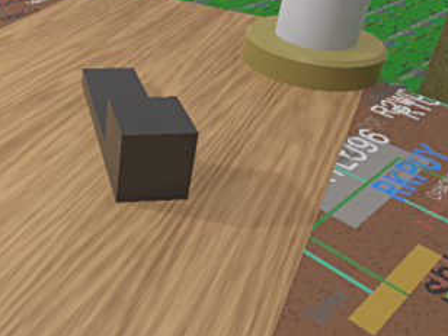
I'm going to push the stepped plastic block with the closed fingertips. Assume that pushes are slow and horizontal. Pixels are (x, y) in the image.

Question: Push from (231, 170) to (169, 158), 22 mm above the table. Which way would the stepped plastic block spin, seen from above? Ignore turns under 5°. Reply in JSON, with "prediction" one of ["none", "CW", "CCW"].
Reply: {"prediction": "CW"}
